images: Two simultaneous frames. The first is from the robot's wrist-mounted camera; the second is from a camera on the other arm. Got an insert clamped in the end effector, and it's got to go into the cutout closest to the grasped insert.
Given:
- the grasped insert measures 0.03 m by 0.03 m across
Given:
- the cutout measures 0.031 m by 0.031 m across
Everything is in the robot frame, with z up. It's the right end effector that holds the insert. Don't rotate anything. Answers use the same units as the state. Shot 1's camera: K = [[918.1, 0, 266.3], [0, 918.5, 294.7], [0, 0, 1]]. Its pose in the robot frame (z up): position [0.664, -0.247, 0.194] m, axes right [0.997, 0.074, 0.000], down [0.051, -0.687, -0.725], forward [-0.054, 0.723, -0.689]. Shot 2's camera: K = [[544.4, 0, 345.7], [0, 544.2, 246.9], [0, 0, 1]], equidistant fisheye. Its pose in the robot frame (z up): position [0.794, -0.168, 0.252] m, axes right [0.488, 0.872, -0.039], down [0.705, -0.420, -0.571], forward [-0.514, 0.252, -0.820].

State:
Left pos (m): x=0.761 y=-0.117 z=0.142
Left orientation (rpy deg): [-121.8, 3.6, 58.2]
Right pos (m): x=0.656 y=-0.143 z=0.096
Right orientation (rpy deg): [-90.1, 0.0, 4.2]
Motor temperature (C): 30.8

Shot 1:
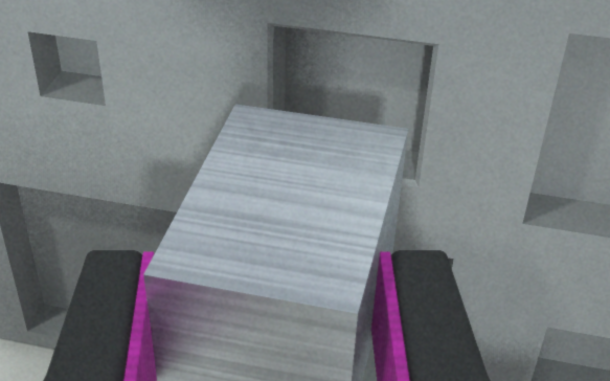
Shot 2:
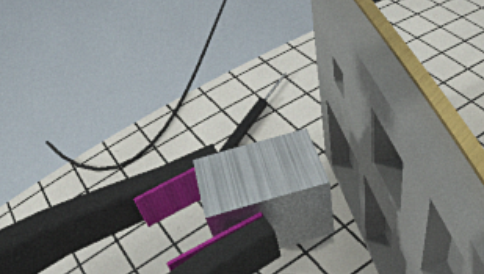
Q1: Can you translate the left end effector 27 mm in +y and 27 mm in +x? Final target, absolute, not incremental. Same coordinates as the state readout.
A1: x=0.788 y=-0.090 z=0.142
